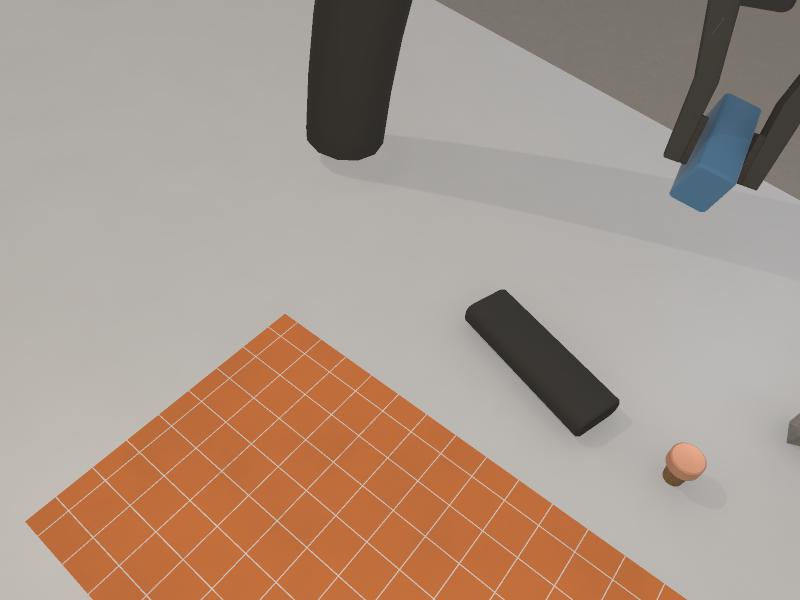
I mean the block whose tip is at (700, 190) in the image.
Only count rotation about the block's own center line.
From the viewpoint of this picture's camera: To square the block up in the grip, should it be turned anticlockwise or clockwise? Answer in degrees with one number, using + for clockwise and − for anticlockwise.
-10
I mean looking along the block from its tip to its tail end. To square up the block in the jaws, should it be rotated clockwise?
No
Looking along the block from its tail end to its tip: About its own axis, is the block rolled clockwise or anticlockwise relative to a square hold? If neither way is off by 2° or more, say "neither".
Anticlockwise
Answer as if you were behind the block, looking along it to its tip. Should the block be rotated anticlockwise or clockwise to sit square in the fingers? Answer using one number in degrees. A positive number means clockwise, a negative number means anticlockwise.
+10
